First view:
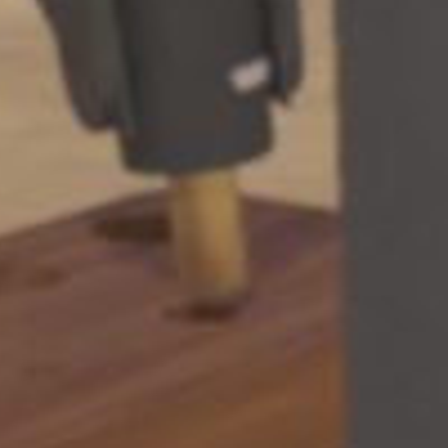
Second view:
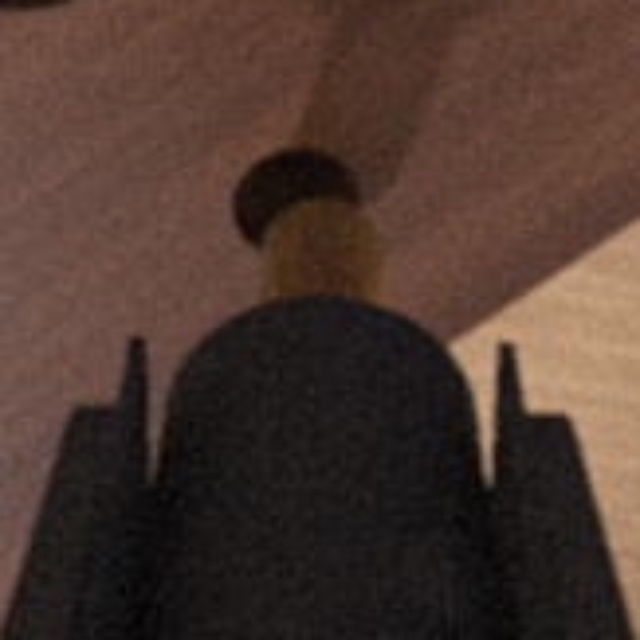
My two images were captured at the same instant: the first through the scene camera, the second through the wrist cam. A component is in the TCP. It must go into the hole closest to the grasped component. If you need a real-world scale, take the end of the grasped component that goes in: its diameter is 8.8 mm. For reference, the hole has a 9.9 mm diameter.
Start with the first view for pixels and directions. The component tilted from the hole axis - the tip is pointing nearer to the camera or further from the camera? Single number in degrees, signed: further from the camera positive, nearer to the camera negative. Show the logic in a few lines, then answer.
If it were straight, the component would be seen about 75° from end-on
It's seen about 74° from end-on
Its tail end leans 75 - 74 = 1° nearer to the camera, so its tip points further from the camera
Answer: 1
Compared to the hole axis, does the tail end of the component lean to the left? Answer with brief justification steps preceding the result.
Tip at (216, 286)
30 mm back along its center line: (185, 60)
If it were straight, that would be at (217, 57)
The difference has a component of 31.1 px to the left
At about 8.05 px/mm, that's 31.1 / 8.05 = 3.9 mm
Its tail end leans asin(3.9 / 30) = 7° that way, so its tip points to the right
Answer: Yes
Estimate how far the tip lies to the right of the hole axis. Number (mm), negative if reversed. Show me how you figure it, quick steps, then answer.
Tip at (216, 286), hole at (201, 313)
Gap along the axis ≈ 3.7 mm
Pushed straight in, it lands at (216, 314)
Its miss has a component of 15.0 px to the right
Scale that way ≈ 7.95 px/mm
Offset = 15.0 / 7.95 = 1.9 mm
Answer: 1.9
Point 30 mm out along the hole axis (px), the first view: (201, 84)
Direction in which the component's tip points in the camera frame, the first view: [0.09, 0.97, 0.24]
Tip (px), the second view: (322, 247)
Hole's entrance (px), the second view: (296, 203)
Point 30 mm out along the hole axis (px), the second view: (351, 538)
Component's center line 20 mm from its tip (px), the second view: (320, 459)
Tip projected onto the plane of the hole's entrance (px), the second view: (316, 216)
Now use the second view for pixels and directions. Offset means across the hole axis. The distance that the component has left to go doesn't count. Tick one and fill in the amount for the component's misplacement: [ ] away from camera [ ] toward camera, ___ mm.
Away from camera, 1.5 mm
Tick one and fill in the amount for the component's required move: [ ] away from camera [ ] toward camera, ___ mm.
Toward camera, 1.5 mm
